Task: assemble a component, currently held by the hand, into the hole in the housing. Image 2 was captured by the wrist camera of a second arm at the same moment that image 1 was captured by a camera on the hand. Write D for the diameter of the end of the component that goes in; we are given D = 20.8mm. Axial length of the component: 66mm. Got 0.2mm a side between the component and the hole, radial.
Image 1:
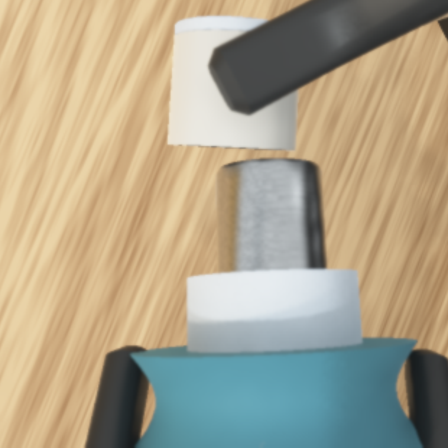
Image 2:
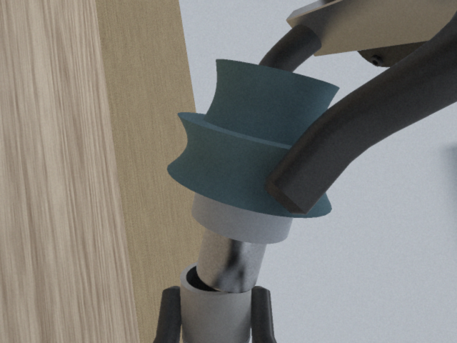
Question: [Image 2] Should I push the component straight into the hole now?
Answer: No. Tilt the component's back end 13.2° left, pivoting on its tip. Shift the component 3.5 mm left and 7.0 mm farther from the camera. Then push it straight in.
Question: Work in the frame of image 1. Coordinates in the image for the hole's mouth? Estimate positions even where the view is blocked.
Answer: (232, 147)
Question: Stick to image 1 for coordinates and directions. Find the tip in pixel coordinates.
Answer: (269, 168)
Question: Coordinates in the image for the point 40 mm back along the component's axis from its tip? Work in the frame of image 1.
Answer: (276, 387)
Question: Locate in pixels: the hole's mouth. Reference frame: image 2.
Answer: (215, 275)
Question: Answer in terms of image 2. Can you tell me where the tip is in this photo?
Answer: (225, 275)
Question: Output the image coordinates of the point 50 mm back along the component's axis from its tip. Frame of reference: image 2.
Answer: (262, 129)
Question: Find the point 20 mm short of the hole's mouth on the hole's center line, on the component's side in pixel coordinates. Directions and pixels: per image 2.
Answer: (215, 222)
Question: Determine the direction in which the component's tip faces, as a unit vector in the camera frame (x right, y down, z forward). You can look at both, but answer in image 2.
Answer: [-0.22, 0.95, 0.23]
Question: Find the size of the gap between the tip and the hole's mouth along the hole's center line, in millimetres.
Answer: 3.8 mm
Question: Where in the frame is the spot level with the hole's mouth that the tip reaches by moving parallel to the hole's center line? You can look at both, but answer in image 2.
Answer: (226, 285)
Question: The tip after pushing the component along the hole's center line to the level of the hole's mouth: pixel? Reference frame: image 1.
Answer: (270, 149)
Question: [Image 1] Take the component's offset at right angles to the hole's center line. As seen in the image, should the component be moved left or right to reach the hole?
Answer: Left
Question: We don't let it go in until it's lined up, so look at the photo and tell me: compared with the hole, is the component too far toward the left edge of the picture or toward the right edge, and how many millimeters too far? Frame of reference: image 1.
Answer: Toward the right edge, 7.5 mm
